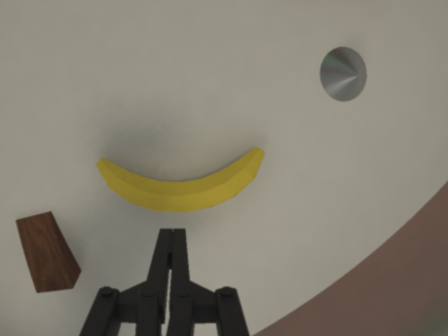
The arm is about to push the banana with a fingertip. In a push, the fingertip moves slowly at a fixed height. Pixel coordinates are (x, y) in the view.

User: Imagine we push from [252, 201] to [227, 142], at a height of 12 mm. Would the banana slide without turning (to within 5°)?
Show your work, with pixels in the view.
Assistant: In the view, it goes mostly up.
The center of mass is at [181, 188].
The push's line passes right of the center of mass.
Pushing up, right of the center of mass, turns it counterclockwise.
Answer: No
